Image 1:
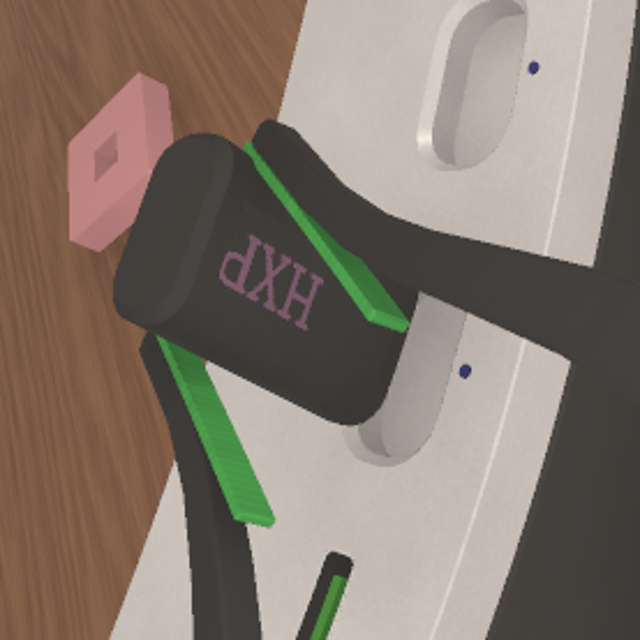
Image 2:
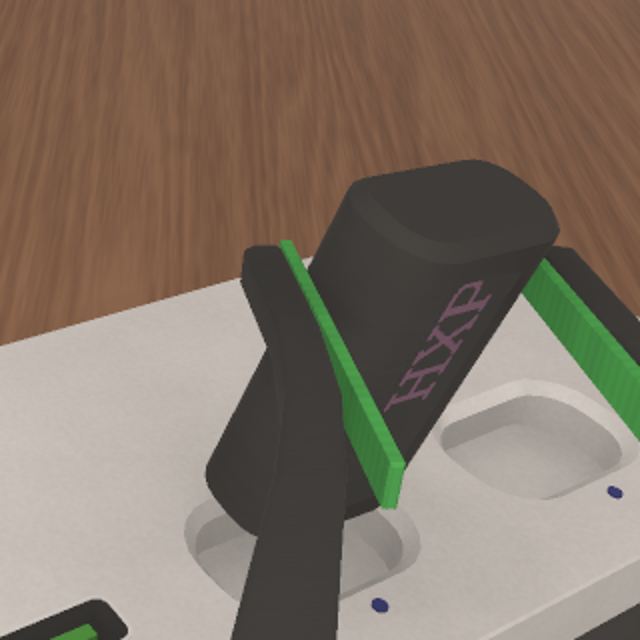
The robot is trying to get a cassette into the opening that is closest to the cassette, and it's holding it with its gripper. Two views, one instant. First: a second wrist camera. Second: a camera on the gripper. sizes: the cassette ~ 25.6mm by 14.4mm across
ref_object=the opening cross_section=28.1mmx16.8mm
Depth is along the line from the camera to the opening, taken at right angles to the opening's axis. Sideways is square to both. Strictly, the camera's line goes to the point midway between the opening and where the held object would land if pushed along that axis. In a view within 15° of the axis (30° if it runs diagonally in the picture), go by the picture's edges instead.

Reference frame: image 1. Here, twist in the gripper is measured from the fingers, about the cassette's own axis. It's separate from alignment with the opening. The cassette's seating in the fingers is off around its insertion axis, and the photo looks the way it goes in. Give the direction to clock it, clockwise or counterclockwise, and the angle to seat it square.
clockwise, 29°

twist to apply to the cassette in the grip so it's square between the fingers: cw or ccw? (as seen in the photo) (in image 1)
cw

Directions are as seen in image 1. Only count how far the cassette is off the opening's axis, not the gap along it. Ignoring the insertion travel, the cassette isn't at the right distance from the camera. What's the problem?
It's too far from the camera.

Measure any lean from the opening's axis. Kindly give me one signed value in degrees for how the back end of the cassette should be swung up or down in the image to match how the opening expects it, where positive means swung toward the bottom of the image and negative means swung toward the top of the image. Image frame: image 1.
+5°

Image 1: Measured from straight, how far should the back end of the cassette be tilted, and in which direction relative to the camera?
8°, away from the camera

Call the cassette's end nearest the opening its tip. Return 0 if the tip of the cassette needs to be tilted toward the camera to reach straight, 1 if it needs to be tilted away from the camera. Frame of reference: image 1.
0

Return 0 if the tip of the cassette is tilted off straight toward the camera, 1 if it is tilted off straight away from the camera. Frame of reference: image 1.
1
